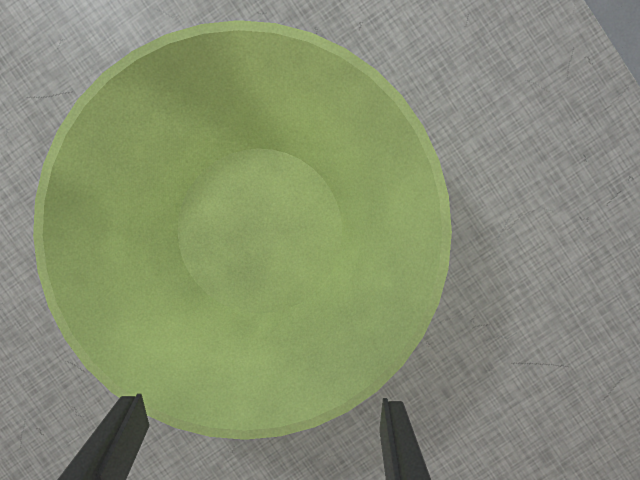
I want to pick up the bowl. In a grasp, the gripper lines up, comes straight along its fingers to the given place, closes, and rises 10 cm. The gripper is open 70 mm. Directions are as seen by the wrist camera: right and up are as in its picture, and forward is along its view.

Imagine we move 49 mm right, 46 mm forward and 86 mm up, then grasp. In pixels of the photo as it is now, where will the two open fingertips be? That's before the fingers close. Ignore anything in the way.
(312, 151) and (485, 154)

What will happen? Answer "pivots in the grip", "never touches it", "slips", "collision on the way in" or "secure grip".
pivots in the grip

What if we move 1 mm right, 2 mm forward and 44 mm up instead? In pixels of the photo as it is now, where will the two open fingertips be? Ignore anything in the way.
(153, 261) and (384, 264)

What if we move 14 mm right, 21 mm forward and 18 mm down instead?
(209, 438) and (411, 442)

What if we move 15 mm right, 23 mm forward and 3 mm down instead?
(216, 393) and (414, 396)
